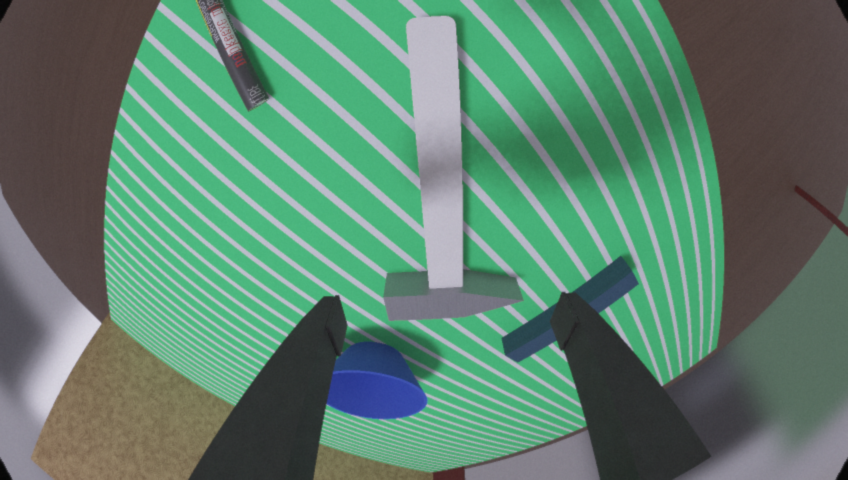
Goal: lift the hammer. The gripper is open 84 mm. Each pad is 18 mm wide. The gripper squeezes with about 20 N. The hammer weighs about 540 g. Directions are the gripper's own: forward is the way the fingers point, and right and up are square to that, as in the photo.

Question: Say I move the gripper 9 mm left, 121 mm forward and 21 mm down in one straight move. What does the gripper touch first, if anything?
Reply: The table

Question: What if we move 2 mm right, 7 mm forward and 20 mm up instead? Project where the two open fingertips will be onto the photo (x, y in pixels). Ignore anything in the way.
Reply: (343, 258) and (568, 256)

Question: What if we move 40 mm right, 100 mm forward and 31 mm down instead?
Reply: (436, 234) and (547, 234)
